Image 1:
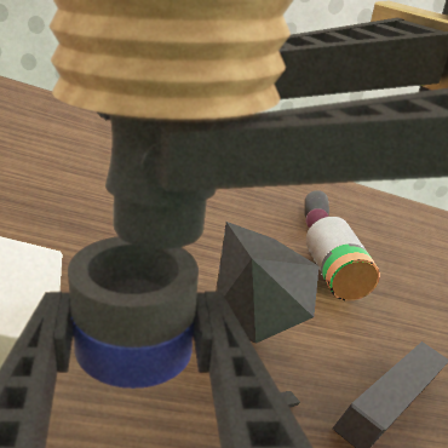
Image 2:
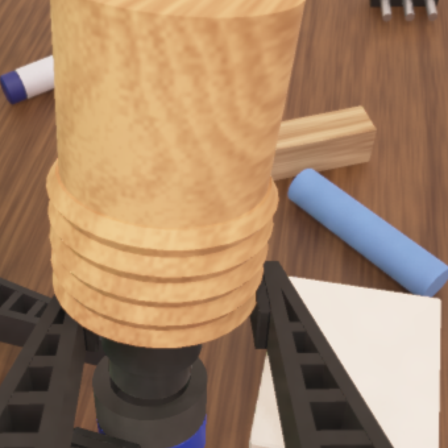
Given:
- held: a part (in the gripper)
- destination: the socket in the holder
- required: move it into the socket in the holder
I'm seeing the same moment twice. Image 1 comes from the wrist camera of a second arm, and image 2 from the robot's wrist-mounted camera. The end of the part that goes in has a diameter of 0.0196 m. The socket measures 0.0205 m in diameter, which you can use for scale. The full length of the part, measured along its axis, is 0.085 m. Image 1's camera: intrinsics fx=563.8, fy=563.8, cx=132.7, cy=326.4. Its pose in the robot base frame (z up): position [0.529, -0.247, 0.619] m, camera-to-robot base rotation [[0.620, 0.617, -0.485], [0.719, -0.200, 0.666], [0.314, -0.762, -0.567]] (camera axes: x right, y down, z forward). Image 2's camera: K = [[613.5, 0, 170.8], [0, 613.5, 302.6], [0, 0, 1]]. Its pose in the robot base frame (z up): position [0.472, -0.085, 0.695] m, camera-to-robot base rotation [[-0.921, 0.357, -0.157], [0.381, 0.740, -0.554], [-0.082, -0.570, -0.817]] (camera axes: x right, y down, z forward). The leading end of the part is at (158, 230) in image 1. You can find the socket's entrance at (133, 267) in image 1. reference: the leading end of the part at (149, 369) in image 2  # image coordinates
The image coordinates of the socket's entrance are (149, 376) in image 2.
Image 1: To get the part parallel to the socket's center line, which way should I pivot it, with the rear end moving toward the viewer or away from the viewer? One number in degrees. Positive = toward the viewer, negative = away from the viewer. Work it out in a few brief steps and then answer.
If it were straight, the part would be seen about 61° from end-on
It's seen about 67° from end-on
Its rear end leans 67 - 61 = 6° away from the viewer, so its leading end points toward the viewer
=> 6
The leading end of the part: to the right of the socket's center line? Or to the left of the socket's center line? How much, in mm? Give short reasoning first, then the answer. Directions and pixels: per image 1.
Leading end at (158, 230), socket at (133, 267)
Gap along the axis ≈ 8.1 mm
Pushed straight in, it lands at (157, 262)
Its miss has a component of 24.0 px to the right
Scale that way ≈ 4.43 px/mm
Offset = 24.0 / 4.43 = 5.4 mm
=> 5.4 mm right
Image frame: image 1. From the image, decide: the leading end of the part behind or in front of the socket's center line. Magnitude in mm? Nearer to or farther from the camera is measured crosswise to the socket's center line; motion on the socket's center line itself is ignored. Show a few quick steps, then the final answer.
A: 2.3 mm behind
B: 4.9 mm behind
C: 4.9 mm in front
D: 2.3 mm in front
Image 1: leading end at (158, 230), socket at (133, 267)
Image 2: leading end at (149, 369), socket at (149, 376)
Let g be the gap along the axis, d the offset away from image 1's camera, and s the offset to the right in image 1
s ≈ 5.4 mm
In image 1 it looks 8.1 mm out along the axis: 0.84 g + 0.54 d - 0.01 s = 8.1
In image 2 it looks 0.0 mm across the axis (right is positive): 0.92 d - 0.4 s = 0.0
Solving: g = 8.2 mm, d = 2.3 mm
=> A
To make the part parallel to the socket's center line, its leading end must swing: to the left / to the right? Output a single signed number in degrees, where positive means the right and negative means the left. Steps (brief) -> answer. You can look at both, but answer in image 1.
Leading end at (158, 230)
30 mm back along its center line: (165, 83)
If it were straight, that would be at (162, 86)
The difference has a component of 3.4 px to the right
At about 5.34 px/mm, that's 3.4 / 5.34 = 0.6 mm
Its rear end leans asin(0.6 / 30) = 1° that way, so its leading end points to the left
=> 1
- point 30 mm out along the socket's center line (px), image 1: (133, 134)
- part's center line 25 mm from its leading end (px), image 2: (155, 288)
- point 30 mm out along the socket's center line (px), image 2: (145, 280)
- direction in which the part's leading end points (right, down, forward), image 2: [-0.07, 0.76, 0.64]
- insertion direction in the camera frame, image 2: [0.01, 0.80, 0.60]
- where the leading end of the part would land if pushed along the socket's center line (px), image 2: (150, 393)
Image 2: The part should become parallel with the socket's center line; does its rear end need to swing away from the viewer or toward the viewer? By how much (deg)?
3° away
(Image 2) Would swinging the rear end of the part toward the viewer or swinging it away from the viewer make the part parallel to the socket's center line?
away
